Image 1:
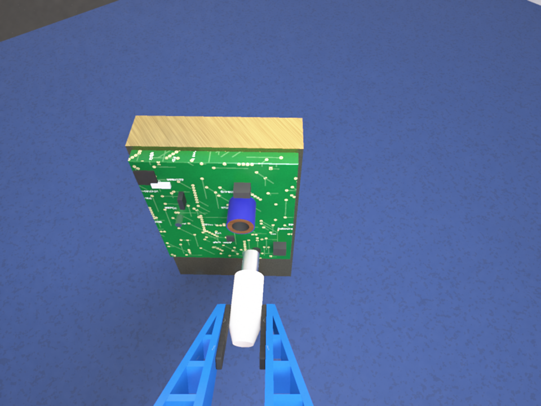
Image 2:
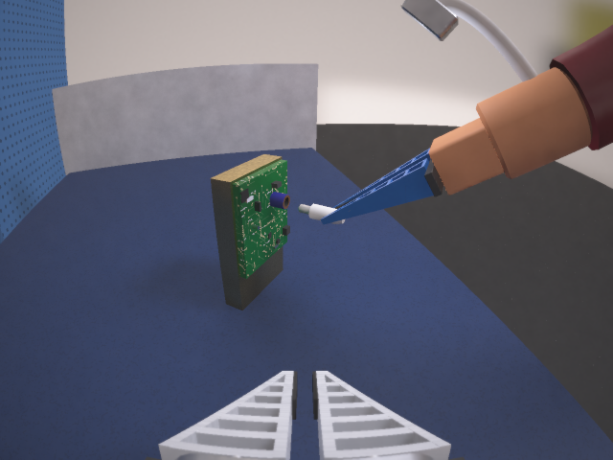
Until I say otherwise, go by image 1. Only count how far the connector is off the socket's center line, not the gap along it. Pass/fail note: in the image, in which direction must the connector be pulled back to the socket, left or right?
Left
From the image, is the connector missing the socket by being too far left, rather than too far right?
No
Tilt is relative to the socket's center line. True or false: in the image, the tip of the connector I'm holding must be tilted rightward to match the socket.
False
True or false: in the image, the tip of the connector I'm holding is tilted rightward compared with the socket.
True
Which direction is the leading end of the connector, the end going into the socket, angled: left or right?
right
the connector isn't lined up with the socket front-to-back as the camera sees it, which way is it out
back, away from the camera
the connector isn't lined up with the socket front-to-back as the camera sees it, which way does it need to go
forward, toward the camera
